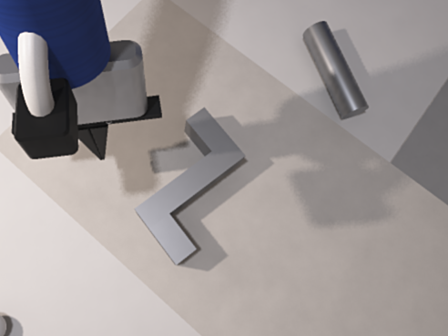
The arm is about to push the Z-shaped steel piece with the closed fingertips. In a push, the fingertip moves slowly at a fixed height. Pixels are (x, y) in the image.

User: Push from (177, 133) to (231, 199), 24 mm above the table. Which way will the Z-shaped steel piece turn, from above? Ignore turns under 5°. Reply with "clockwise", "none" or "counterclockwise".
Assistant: clockwise
